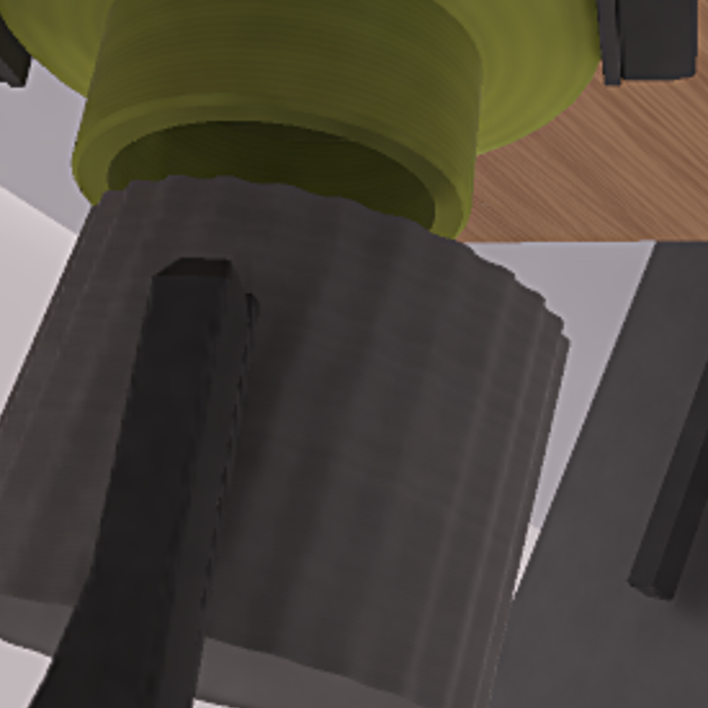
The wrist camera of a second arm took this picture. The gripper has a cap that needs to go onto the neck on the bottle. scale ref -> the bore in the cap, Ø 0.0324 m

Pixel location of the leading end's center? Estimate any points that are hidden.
(330, 295)
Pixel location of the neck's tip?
(273, 201)
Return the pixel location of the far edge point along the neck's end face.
(265, 276)
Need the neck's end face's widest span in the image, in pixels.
388 px
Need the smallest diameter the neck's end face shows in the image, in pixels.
167 px
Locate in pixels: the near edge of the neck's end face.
(284, 109)
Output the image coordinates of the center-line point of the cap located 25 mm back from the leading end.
(216, 644)
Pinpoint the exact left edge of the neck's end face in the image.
(78, 177)
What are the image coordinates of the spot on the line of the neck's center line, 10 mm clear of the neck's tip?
(254, 318)
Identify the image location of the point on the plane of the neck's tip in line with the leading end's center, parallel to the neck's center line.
(345, 183)
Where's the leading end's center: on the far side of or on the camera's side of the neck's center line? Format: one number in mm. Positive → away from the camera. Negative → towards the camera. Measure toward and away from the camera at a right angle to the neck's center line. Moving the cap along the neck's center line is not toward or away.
-4.9
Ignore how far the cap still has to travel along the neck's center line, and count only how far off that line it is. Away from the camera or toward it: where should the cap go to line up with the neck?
Away from it
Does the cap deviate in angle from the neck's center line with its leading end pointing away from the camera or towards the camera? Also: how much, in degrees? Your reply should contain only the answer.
towards, 3°
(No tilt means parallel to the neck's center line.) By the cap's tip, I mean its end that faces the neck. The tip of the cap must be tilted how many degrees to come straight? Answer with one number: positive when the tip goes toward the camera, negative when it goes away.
-3°
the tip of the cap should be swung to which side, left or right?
left
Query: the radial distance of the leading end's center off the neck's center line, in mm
7.2 mm
